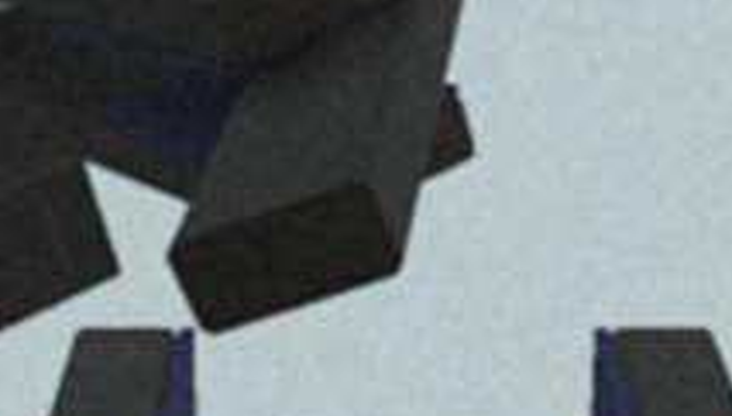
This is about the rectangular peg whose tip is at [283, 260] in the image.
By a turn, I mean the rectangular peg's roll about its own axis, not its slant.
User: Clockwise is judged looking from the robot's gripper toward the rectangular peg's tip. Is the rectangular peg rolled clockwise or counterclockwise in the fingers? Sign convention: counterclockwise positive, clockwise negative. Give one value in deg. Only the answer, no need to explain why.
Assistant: -7
